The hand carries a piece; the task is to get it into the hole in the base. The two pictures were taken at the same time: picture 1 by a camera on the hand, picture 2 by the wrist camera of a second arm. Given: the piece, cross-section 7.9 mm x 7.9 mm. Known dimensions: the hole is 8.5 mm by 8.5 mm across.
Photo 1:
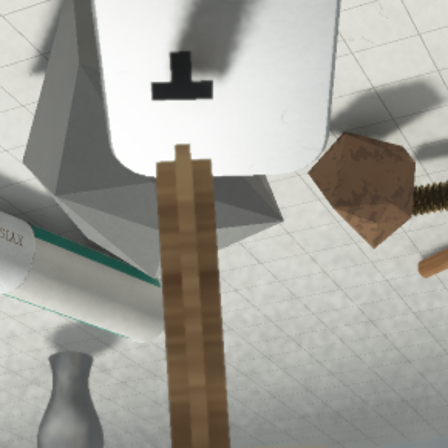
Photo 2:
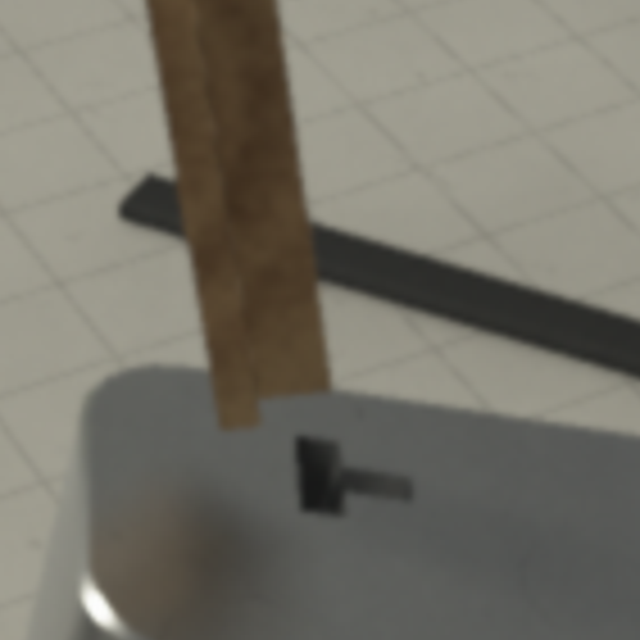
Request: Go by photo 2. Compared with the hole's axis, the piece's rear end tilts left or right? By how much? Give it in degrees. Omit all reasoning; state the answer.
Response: 19° left

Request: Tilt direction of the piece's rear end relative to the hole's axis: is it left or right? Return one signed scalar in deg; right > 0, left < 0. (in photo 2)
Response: -19

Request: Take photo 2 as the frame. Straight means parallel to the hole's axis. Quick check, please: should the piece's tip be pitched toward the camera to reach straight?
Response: Yes

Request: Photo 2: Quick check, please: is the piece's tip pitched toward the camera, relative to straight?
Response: No

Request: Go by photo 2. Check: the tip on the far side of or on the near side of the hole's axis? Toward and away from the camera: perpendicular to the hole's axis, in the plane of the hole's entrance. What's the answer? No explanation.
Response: near side

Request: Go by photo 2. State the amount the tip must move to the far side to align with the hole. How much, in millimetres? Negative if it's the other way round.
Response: +2
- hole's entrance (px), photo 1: (181, 76)
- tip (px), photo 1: (183, 156)
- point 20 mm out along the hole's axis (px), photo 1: (182, 190)
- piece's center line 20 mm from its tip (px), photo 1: (191, 296)
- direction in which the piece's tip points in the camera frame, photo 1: [-0.06, -0.99, 0.13]
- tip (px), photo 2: (274, 387)
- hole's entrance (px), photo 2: (355, 481)
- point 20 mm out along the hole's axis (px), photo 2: (425, 257)
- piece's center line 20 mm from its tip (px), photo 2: (238, 157)
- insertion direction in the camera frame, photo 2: [-0.24, 0.77, 0.59]
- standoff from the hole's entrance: 7 mm
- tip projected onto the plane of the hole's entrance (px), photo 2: (252, 465)
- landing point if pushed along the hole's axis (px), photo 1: (182, 117)
